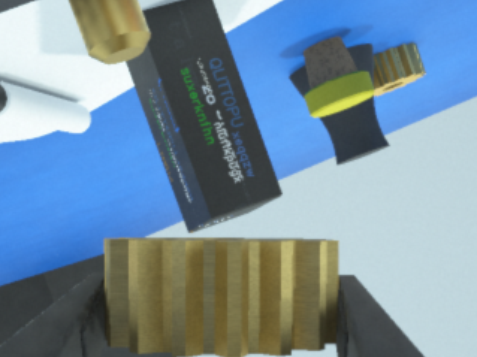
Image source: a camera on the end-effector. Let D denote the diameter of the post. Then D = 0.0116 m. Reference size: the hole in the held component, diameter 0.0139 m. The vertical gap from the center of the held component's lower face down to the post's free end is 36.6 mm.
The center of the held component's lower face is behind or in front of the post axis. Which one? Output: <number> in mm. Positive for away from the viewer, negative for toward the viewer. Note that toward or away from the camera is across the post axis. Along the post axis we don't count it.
-2
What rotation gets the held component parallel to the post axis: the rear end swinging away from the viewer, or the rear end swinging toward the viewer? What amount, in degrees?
toward, 2°
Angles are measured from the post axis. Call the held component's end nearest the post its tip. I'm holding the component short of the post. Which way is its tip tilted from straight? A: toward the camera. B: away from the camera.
A
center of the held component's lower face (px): [222, 239]
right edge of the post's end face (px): [143, 48]
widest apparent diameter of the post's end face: 43 px
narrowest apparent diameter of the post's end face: 12 px
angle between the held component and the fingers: 71°
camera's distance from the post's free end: 14.9 cm
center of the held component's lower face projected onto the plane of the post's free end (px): [150, 43]
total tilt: 20°
